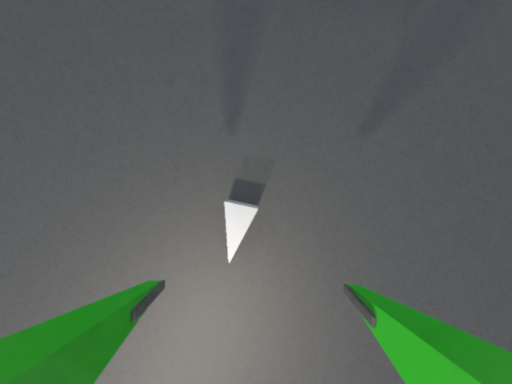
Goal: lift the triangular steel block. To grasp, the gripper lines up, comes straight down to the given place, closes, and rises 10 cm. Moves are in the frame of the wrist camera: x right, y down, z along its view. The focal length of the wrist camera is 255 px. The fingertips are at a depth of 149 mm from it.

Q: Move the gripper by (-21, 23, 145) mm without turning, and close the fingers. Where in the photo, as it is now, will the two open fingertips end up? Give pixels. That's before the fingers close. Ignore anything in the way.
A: (191, 258) and (281, 260)

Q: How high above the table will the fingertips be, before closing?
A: 12 mm

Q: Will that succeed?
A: No.
